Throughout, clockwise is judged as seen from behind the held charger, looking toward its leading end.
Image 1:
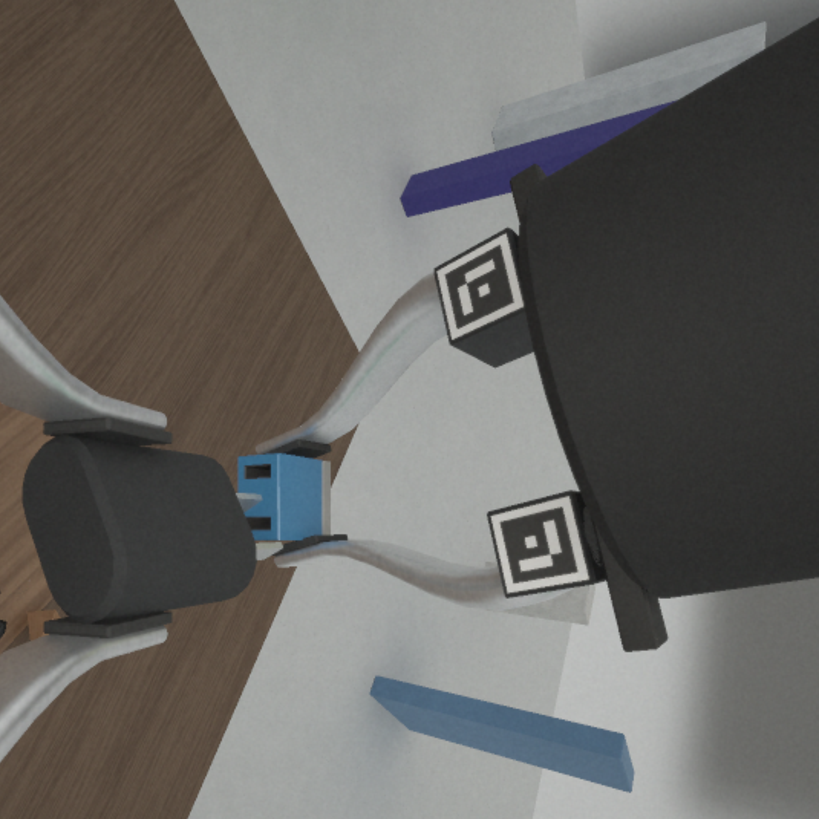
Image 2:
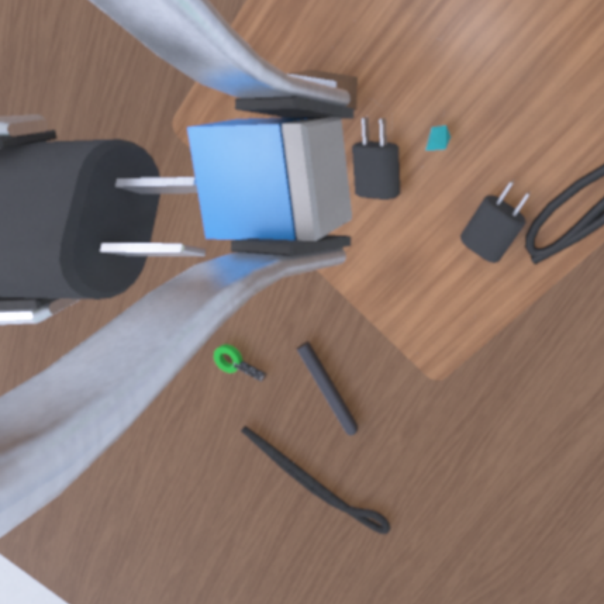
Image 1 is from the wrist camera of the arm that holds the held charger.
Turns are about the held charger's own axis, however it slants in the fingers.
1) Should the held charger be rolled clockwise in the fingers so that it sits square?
Yes
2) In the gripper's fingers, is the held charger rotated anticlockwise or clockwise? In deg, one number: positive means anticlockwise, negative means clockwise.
+27
